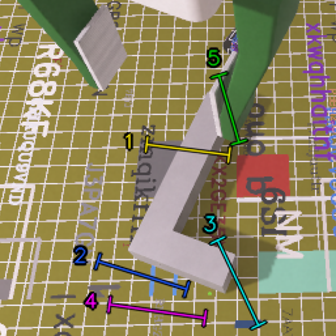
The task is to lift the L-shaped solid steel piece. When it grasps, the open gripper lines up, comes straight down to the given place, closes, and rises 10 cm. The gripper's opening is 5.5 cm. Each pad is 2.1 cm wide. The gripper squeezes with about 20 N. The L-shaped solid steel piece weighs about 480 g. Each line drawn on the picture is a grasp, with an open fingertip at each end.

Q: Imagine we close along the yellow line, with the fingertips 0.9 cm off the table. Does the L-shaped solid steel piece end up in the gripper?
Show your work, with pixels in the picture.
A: Open fingertips: (146, 144) and (229, 155)
Way in: clear.
The fingers overlap it by 1.2 cm from their tips.
Width at the pads: 2.1 cm
Once gripped, the pads press on it head-on.
Weight: about 480 g
Center of mass: (189, 197), 3.3 cm horizontally from the middle of where it's gripped
The pads can hold that.
Answer: Yes.
